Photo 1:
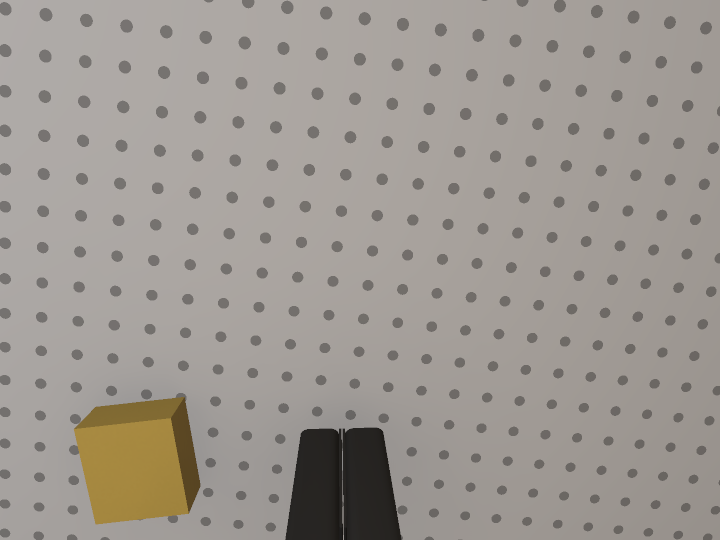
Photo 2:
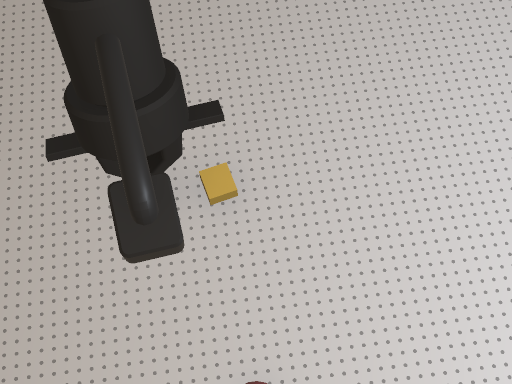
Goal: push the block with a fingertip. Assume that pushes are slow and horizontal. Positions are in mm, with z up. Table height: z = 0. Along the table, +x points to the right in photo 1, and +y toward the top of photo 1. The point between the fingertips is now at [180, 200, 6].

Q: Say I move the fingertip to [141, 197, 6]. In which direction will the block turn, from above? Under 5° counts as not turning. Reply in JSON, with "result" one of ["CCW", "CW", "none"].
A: {"result": "CW"}

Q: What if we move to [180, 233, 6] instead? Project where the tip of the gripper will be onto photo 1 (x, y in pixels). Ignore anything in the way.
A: [341, 327]
